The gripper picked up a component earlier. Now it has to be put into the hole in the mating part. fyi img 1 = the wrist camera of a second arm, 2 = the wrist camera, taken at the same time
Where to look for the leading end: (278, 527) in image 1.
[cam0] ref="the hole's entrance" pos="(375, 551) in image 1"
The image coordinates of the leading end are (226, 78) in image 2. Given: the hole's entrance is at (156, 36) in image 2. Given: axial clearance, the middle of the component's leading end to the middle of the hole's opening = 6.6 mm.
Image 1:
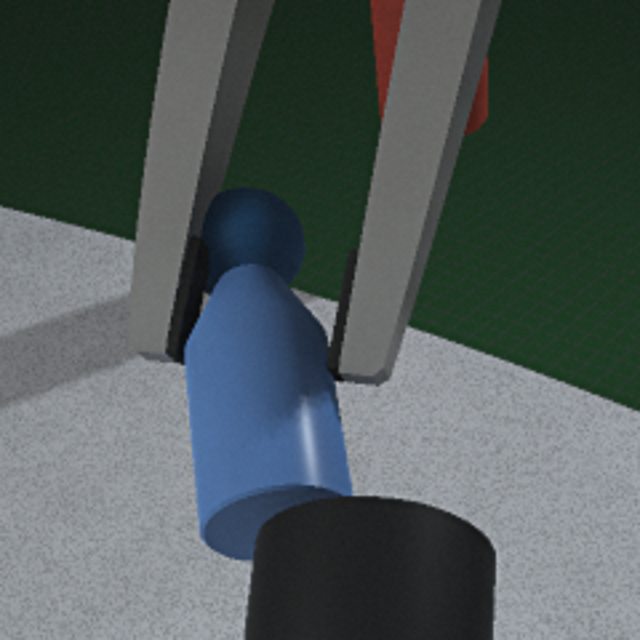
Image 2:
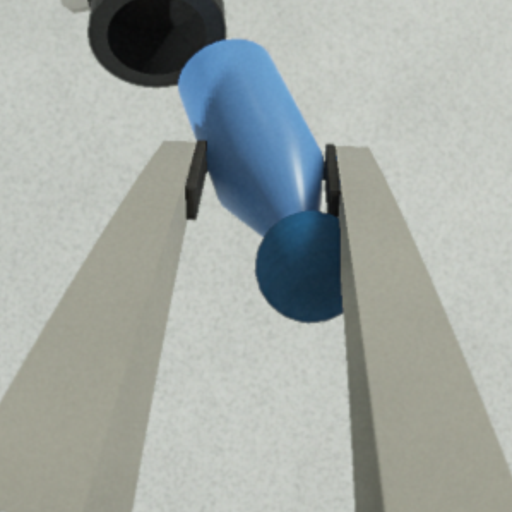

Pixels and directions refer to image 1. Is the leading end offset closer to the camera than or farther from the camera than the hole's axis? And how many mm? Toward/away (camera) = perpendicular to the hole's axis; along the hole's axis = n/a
9.6 mm farther
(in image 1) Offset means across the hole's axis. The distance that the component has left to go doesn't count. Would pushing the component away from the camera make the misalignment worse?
Yes
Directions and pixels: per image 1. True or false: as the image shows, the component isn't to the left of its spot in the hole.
False
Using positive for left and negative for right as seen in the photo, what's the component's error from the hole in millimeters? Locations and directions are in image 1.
+12.8 mm
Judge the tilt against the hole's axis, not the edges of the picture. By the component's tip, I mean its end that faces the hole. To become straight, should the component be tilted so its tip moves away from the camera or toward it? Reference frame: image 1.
It should be tilted so its tip moves away from the camera.
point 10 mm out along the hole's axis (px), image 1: (381, 480)
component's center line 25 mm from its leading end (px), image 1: (259, 377)
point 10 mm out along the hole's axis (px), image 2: (156, 65)
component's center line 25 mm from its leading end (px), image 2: (262, 159)
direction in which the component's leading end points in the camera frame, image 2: [-0.32, -0.71, 0.63]
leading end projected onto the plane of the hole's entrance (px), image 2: (224, 58)
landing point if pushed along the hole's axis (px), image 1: (273, 572)
